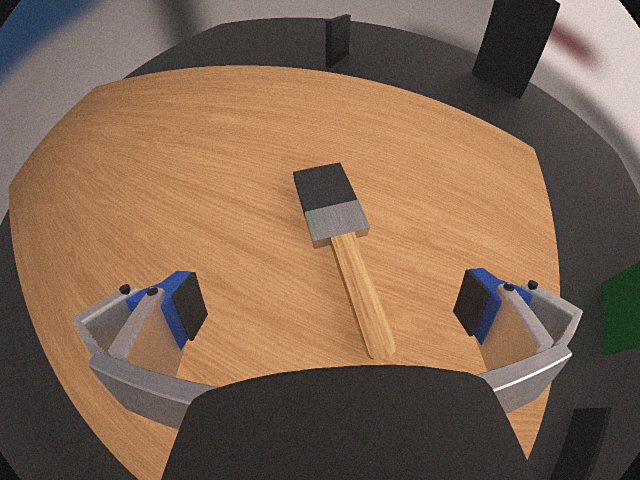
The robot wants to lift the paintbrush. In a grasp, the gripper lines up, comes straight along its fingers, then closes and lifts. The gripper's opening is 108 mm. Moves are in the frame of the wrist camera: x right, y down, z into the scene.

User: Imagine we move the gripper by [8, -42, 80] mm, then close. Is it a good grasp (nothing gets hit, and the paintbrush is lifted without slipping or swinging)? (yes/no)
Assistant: no

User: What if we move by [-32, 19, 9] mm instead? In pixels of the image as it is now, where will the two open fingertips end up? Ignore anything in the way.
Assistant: [161, 320] and [381, 332]

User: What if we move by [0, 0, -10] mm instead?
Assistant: [190, 299] and [472, 296]

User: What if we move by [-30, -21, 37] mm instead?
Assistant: [186, 242] and [374, 241]

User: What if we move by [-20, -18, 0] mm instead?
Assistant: [162, 250] and [418, 249]
